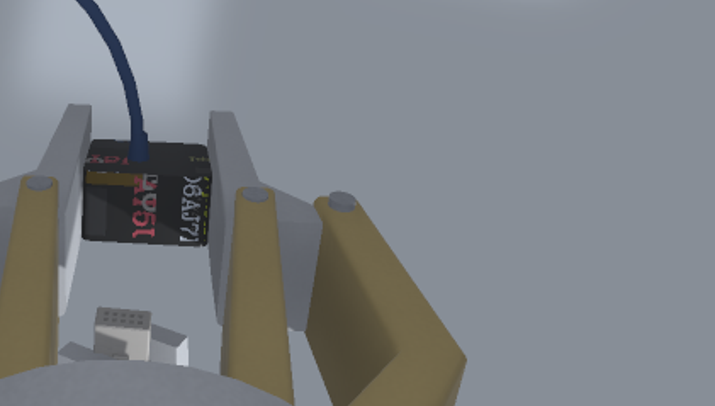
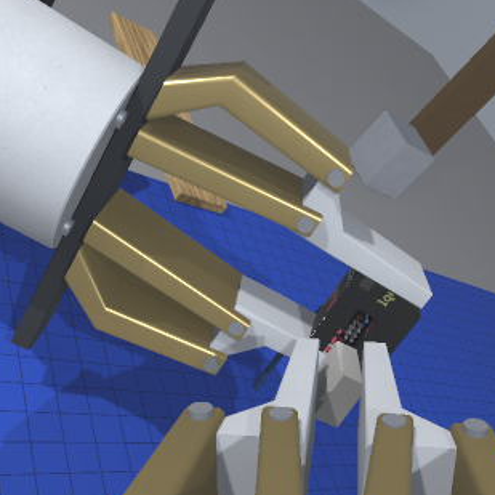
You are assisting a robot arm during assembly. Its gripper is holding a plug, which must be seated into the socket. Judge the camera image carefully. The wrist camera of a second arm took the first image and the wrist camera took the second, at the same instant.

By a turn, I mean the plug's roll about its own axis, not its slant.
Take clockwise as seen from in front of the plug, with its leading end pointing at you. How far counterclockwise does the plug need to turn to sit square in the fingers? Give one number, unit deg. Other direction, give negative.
-29

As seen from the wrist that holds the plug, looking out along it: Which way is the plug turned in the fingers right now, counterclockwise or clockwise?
Clockwise

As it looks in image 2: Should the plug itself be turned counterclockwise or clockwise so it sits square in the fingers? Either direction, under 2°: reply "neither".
Counterclockwise

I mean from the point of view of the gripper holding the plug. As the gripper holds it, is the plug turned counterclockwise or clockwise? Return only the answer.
Clockwise
